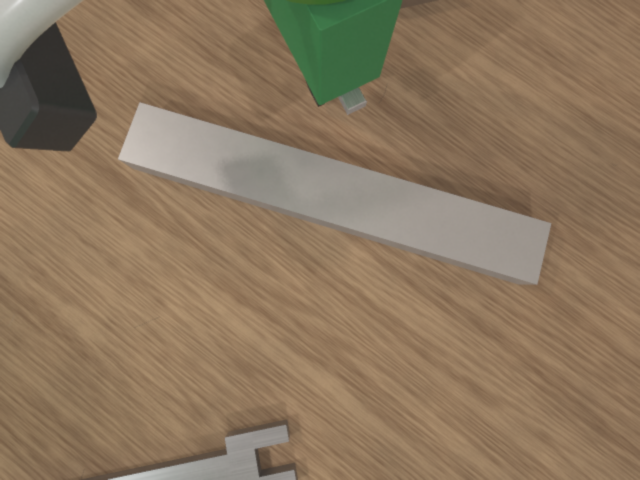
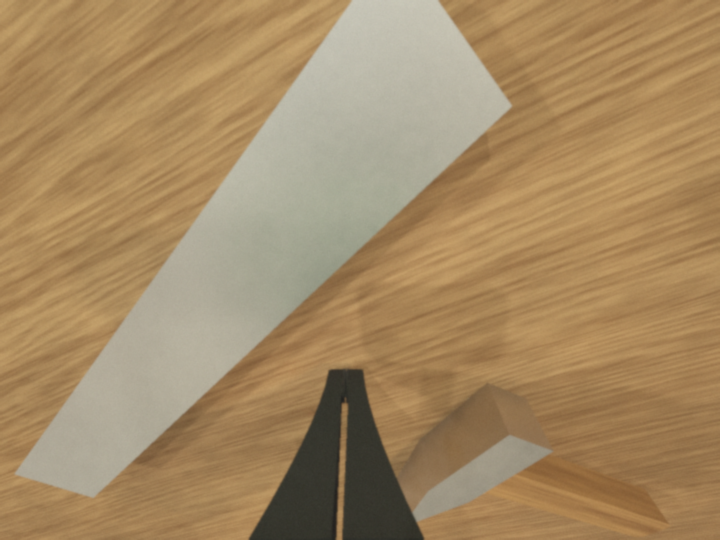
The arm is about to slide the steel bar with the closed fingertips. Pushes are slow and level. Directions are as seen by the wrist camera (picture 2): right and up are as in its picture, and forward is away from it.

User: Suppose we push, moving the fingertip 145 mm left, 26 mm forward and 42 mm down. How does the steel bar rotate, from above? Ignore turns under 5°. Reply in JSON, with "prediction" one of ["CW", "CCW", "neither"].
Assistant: {"prediction": "CW"}

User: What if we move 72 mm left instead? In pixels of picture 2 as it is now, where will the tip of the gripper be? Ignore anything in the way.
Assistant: [187, 372]

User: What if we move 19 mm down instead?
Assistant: [346, 413]

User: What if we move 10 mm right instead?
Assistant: [369, 372]

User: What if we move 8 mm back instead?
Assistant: [345, 377]

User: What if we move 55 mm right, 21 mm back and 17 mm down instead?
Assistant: [484, 433]
